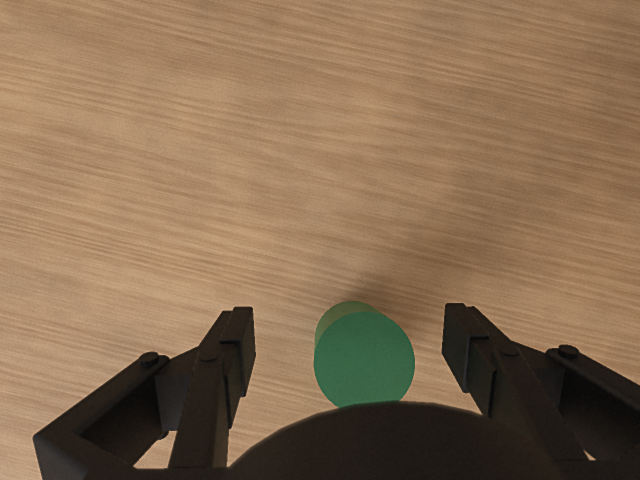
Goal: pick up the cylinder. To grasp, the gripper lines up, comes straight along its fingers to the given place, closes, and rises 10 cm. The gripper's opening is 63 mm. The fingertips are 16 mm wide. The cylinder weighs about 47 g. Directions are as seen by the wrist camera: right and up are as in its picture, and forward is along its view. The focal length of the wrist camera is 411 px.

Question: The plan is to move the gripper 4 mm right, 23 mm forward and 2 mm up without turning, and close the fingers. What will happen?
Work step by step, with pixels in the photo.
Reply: Open fingertips: [273, 314] and [434, 311]
Their height above the table: 37 mm
Way in: clear.
The fingers overlap it by 18 mm from their tips.
Width at the pads: 35 mm
Once gripped, the pads press on it about 10° from head-on.
Weight: about 47 g
Center of mass: [357, 349]
The pads can hold that.
Answer: It's held firmly, and lifts cleanly.

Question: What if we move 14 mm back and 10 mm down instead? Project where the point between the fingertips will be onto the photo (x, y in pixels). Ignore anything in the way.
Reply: [352, 374]

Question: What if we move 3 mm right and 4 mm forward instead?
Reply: [355, 327]
